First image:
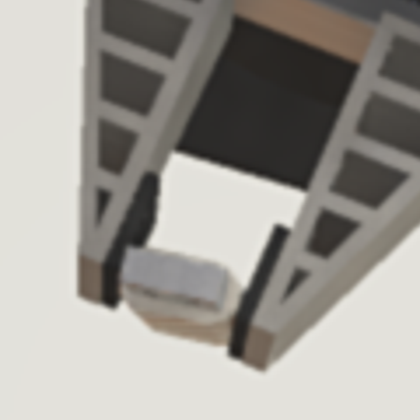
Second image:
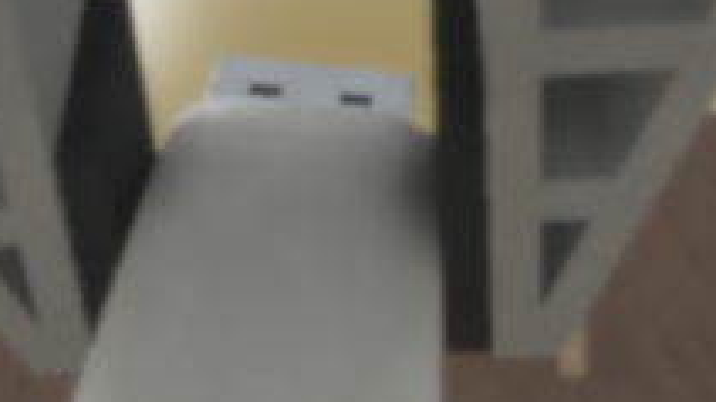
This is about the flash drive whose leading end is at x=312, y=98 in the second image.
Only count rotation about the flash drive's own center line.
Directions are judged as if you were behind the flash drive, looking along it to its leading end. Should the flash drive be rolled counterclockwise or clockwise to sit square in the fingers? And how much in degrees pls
counterclockwise, 10°
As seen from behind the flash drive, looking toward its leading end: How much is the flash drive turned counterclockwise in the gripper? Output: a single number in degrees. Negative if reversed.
-10
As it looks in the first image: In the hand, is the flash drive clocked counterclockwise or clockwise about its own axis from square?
counterclockwise
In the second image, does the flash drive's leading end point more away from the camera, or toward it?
away
